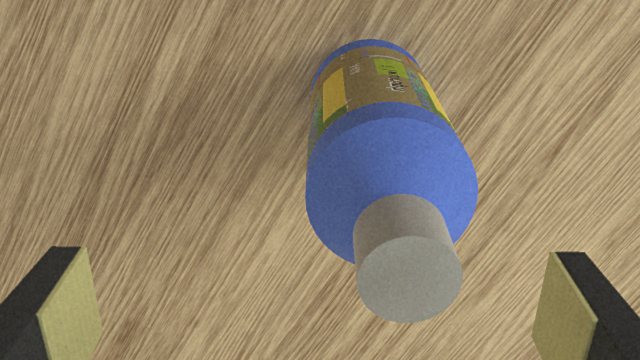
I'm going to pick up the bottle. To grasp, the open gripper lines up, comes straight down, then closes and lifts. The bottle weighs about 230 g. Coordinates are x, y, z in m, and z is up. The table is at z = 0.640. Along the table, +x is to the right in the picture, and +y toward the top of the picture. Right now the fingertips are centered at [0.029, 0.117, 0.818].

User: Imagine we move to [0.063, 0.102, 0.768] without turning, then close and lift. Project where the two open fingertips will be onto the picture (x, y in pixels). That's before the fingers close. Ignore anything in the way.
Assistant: [271, 230] and [589, 233]

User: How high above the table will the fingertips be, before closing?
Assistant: 0.128 m

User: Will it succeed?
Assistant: Yes.
